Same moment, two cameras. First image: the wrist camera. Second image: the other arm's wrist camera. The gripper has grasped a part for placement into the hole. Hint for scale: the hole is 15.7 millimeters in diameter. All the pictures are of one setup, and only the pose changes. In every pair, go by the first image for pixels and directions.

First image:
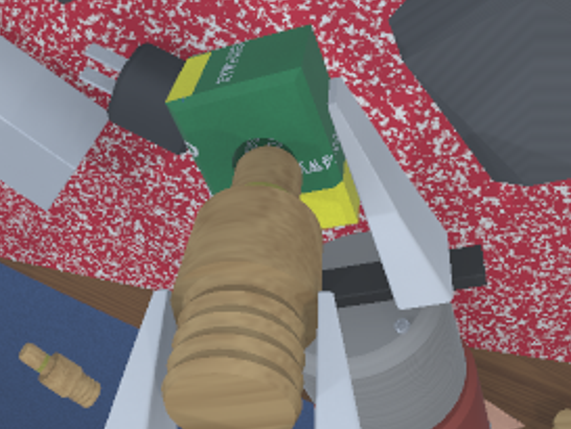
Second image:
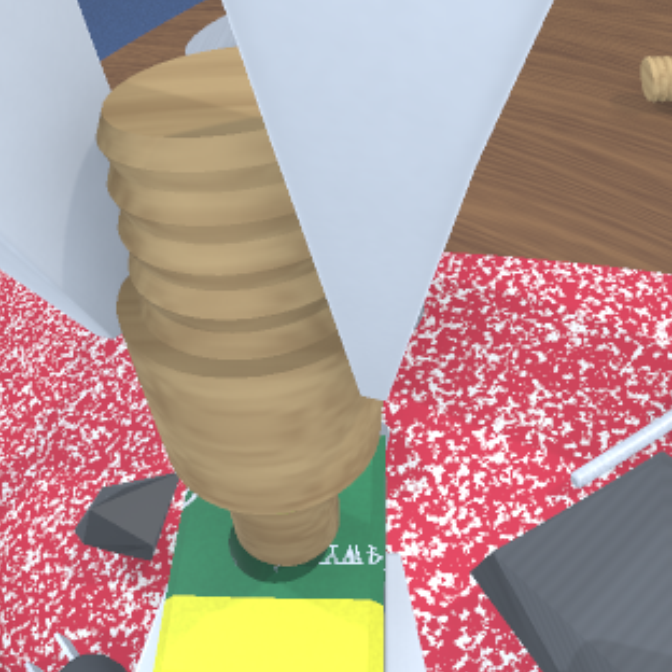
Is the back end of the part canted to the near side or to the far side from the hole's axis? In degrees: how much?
Near side, 2 deg
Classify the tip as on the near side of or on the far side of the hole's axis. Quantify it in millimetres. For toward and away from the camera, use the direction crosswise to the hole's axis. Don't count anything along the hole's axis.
Near side, 1.1 mm
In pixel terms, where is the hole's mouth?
(264, 165)
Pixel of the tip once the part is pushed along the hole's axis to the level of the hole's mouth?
(271, 163)

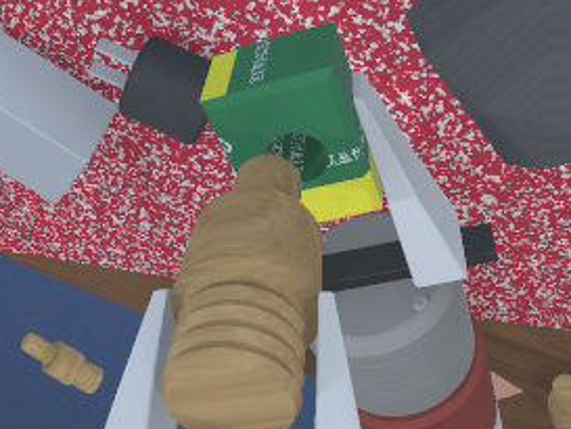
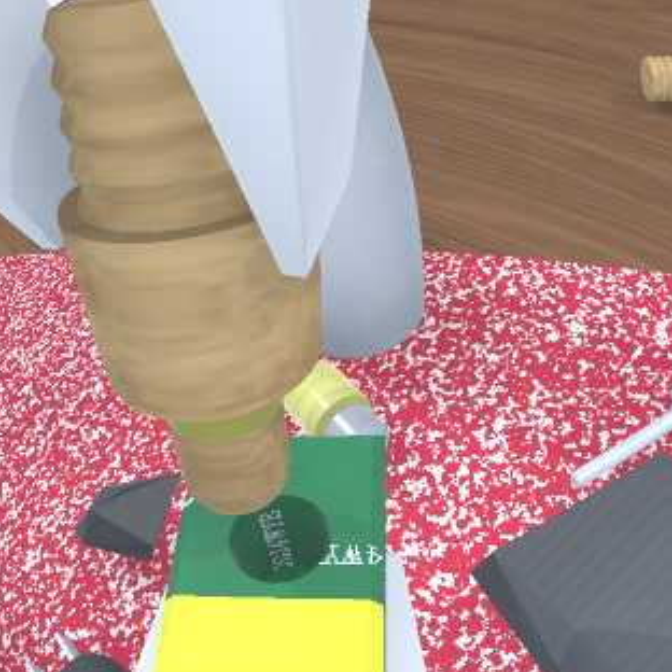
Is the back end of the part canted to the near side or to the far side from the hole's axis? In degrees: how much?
Near side, 7 deg
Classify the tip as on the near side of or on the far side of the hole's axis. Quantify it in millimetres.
Near side, 1.3 mm
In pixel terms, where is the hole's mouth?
(296, 158)
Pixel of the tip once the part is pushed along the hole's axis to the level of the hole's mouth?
(273, 152)

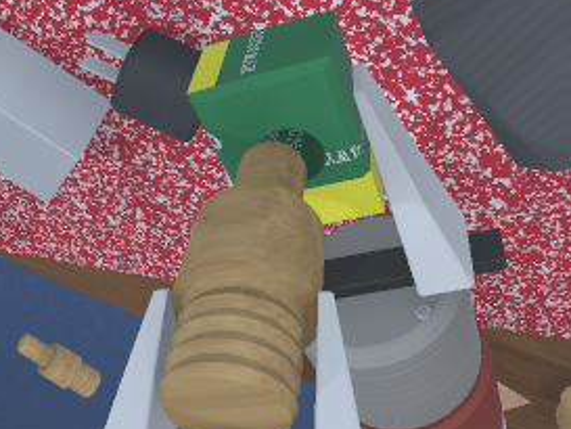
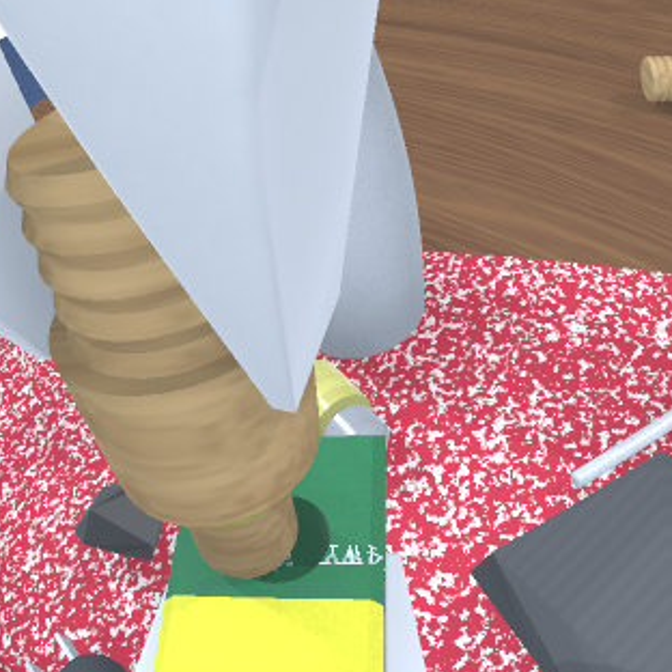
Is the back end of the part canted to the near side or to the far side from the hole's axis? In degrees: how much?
Near side, 1 deg
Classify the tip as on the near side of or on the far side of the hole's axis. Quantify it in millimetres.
Far side, 2.7 mm
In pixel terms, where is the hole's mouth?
(291, 156)
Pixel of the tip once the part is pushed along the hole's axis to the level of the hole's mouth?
(274, 163)

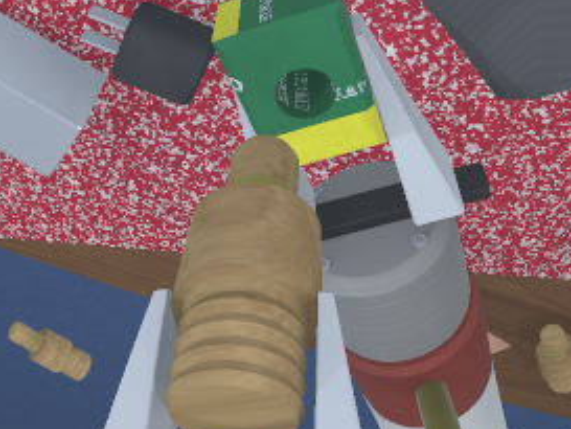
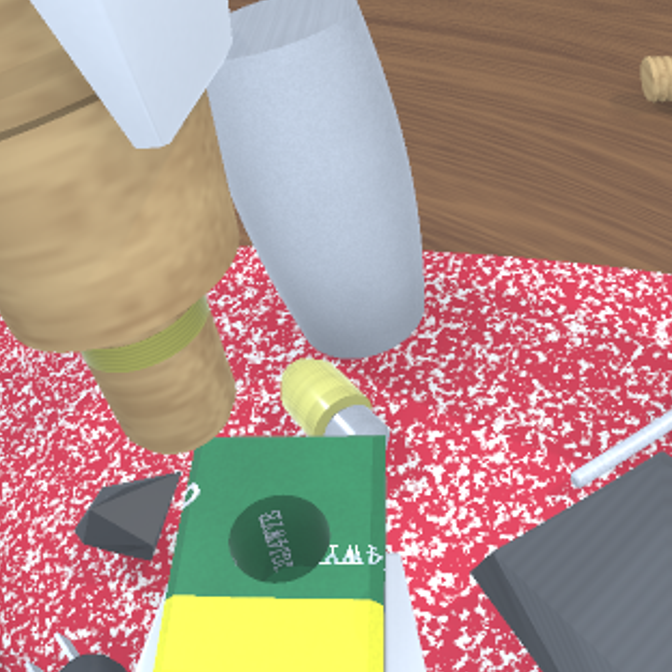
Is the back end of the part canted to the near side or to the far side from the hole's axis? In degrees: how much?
0 deg
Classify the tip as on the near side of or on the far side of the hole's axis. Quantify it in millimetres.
Far side, 0.2 mm
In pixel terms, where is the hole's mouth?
(305, 94)
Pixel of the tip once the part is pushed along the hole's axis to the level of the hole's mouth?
(267, 95)

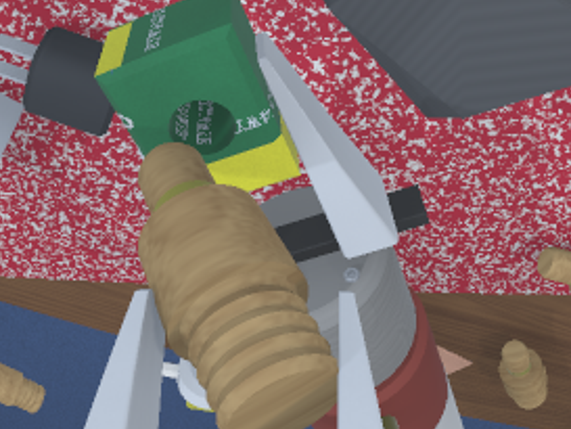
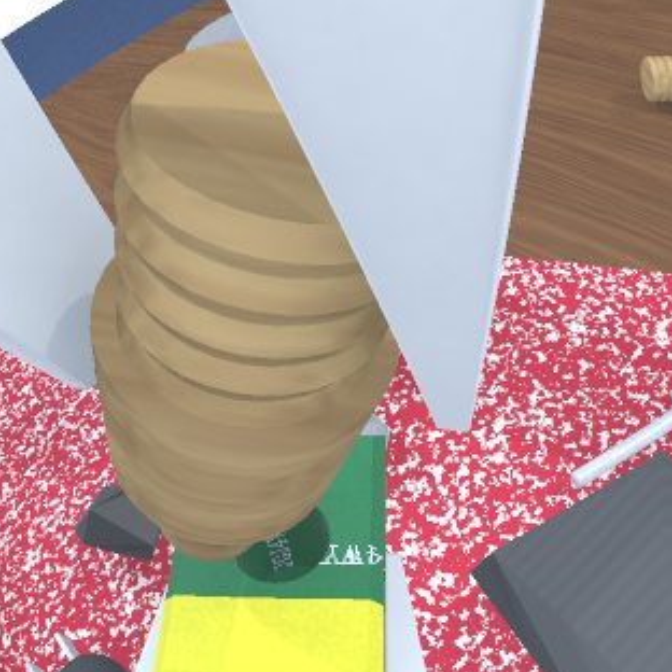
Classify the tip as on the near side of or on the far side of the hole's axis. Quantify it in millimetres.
Far side, 5.4 mm
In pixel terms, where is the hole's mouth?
(202, 128)
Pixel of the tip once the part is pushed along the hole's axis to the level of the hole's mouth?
(170, 144)

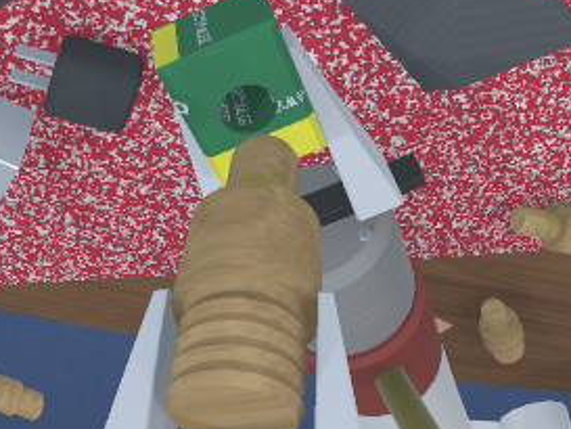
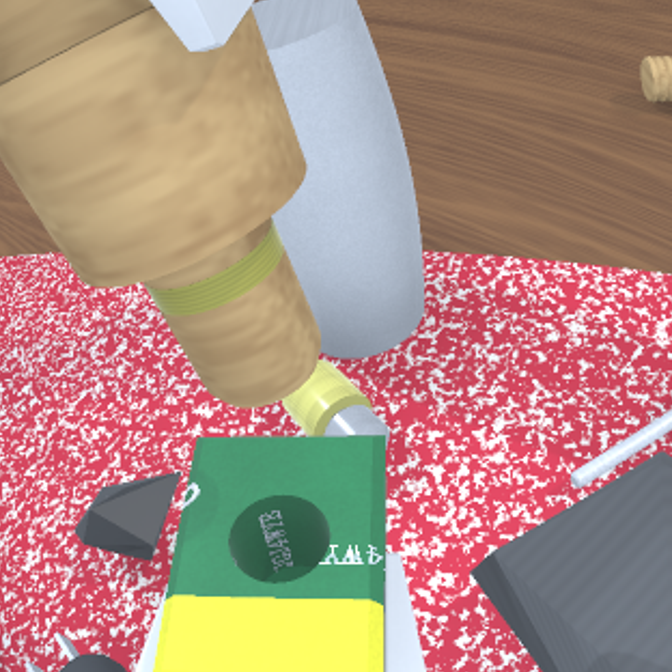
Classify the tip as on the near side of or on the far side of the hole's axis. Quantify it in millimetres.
Near side, 6.4 mm
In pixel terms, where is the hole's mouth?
(248, 109)
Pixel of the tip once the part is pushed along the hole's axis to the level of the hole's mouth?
(247, 89)
